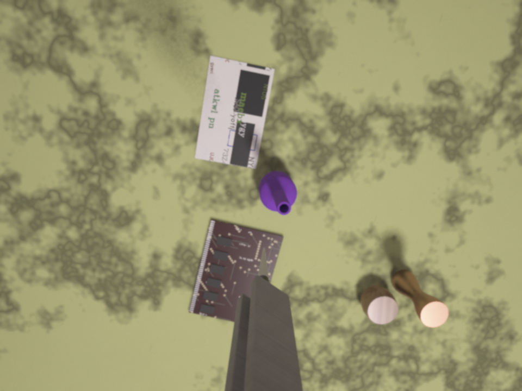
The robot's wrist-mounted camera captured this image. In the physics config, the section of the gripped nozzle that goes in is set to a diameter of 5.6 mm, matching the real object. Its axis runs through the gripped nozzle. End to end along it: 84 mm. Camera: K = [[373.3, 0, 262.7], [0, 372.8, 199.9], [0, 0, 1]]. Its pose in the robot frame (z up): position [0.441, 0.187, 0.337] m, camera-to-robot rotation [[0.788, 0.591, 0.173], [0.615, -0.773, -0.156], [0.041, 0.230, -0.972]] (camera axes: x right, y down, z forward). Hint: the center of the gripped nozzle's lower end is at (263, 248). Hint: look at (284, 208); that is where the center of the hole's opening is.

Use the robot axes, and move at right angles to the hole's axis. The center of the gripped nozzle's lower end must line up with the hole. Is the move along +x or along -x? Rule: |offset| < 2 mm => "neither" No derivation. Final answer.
+x
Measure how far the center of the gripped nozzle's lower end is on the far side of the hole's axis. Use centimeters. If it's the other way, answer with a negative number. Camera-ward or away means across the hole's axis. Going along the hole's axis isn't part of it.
+0.47
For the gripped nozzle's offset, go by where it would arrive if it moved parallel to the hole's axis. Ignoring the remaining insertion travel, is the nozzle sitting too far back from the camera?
Yes.
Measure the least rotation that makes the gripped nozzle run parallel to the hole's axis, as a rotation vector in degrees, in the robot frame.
[-2, 2, 0]
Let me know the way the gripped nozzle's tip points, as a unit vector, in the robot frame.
[0.03, 0.04, -1.00]
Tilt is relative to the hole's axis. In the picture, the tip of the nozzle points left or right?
right
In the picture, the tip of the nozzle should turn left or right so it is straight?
left
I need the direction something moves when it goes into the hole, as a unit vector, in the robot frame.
[0.00, 0.00, -1.00]
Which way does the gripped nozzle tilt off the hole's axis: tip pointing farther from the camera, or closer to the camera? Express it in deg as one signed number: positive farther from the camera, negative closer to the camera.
0
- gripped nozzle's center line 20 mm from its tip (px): (263, 262)
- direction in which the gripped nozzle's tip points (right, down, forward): [0.01, -0.24, 0.97]
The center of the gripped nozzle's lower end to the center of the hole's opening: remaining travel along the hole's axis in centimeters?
Hard to tell from this far: roughly 3.30 to 6.10 cm. A closer look would help.
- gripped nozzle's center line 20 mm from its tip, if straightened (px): (265, 261)
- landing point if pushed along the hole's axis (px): (260, 220)
